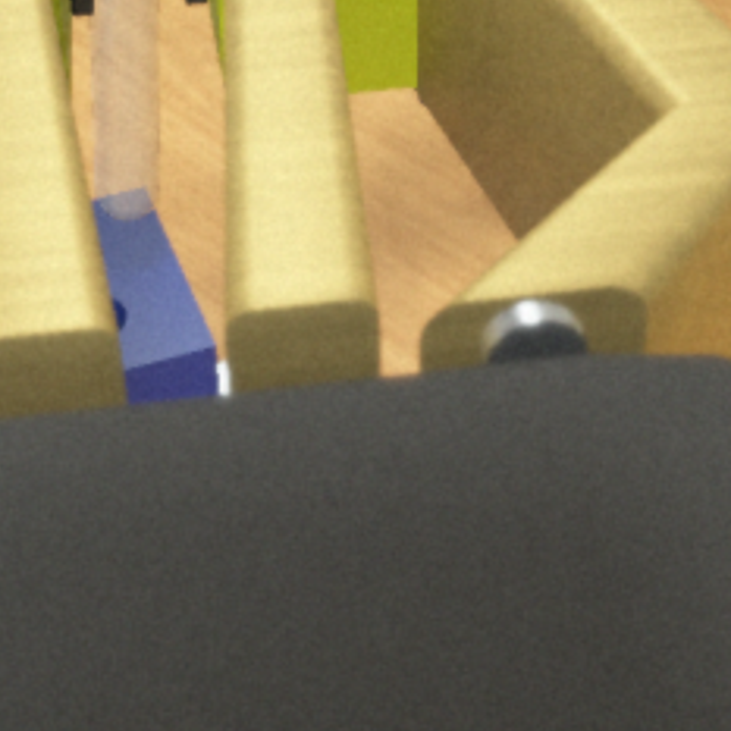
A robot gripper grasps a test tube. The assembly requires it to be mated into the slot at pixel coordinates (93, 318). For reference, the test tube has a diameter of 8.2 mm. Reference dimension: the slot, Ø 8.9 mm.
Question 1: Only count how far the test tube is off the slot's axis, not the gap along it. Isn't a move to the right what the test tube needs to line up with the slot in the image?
No
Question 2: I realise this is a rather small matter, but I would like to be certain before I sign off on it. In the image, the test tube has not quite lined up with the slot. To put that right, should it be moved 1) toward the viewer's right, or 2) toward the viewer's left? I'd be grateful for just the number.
2
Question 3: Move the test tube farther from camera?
Yes
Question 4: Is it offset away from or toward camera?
Toward
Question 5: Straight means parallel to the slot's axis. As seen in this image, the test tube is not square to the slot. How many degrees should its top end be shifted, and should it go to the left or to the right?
4 degrees, to the left
